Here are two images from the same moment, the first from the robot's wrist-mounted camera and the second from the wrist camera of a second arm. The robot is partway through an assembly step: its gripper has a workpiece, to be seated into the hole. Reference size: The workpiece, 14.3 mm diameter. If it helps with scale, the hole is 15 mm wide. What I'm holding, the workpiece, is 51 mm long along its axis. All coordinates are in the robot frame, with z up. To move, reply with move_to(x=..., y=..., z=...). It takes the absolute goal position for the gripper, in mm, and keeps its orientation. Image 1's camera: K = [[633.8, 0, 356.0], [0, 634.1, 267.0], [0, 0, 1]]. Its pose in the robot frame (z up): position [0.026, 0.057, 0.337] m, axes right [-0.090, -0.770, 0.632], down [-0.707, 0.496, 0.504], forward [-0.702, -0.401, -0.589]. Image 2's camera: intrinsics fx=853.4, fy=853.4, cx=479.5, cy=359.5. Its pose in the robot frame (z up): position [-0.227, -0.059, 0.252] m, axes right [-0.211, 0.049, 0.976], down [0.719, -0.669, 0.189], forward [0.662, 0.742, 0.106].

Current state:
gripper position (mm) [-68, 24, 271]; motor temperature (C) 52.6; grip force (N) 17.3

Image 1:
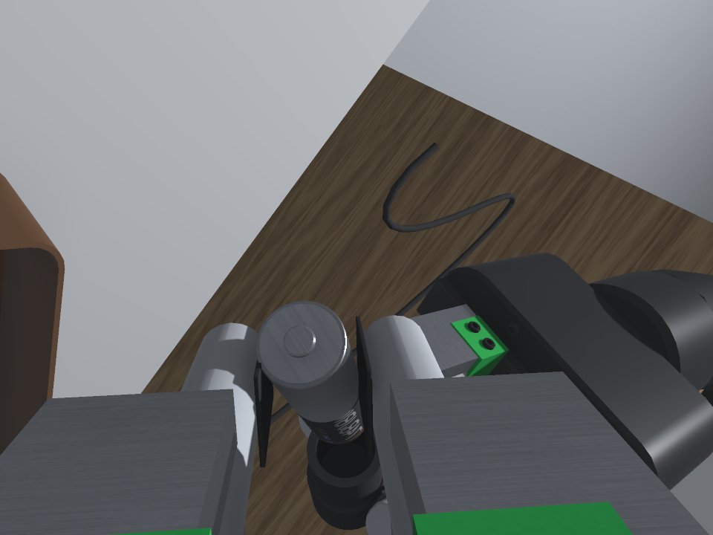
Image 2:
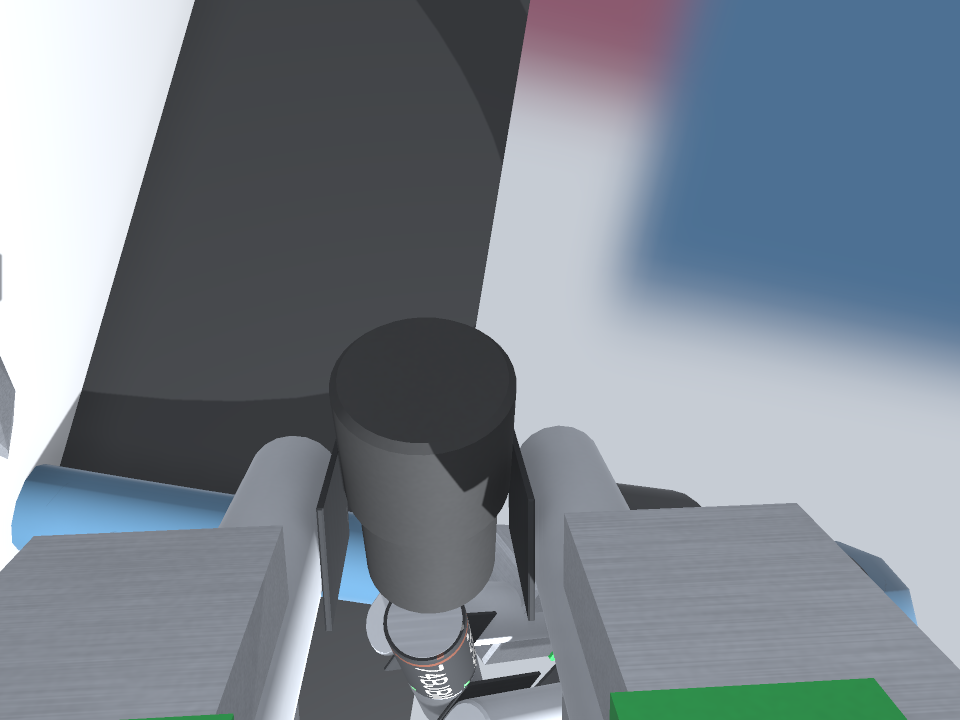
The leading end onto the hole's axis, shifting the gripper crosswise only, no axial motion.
move_to(x=-68, y=24, z=273)
